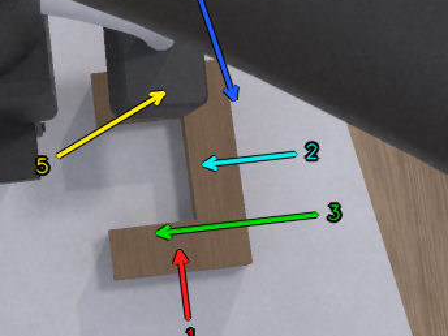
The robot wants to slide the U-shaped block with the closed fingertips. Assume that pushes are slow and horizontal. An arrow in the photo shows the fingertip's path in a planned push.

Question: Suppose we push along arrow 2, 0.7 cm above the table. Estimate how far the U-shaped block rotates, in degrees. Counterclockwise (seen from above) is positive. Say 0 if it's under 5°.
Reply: 0
